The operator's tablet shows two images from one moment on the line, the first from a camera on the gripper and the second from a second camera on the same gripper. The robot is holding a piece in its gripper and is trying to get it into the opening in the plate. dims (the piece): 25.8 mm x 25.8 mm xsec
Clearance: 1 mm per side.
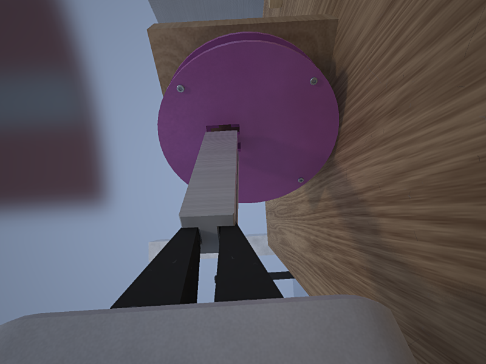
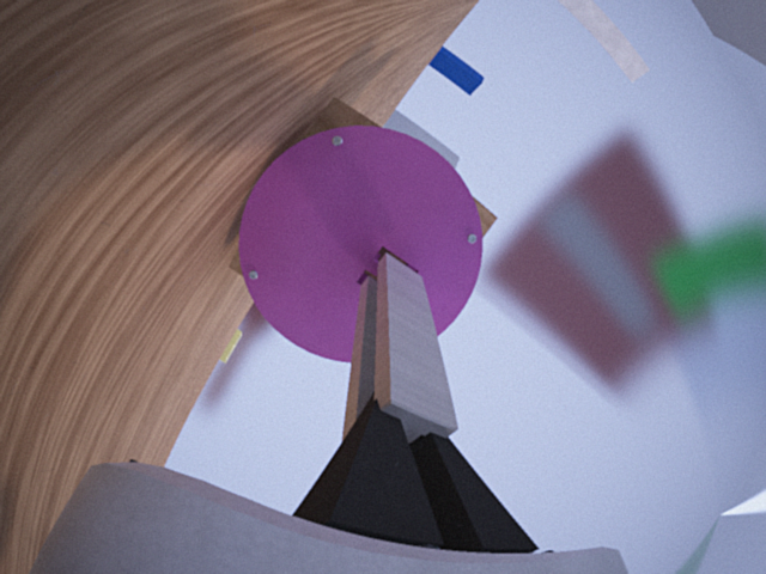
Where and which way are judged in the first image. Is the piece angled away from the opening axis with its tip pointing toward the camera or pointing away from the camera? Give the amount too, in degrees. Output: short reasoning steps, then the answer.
If it were straight, the piece would be seen about 32° from end-on
It's seen about 24° from end-on
Its back end leans 32 - 24 = 8° toward the camera, so its tip points away from the camera
So: away, 8°
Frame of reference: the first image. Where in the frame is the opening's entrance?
[224, 139]
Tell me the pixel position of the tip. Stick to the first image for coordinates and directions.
[222, 145]
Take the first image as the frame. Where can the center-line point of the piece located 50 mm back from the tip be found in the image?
[218, 175]
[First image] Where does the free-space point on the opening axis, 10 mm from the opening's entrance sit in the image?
[223, 145]
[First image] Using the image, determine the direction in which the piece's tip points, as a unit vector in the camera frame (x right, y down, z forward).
[-0.01, -0.52, 0.85]
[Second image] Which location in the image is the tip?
[391, 280]
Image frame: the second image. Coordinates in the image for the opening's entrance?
[387, 276]
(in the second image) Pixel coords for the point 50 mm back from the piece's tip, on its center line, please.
[394, 329]
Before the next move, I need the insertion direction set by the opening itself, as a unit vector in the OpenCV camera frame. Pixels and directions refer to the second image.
[-0.04, -0.34, 0.94]
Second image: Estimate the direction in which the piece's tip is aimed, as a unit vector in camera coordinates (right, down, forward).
[0.03, -0.47, 0.88]
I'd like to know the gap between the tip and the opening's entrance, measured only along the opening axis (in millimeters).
8.1 mm
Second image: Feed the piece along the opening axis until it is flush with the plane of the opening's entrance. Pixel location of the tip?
[389, 276]
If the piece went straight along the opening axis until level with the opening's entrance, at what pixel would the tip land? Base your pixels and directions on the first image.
[223, 140]
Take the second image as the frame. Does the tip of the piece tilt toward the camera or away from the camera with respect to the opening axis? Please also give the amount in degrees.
toward, 7°
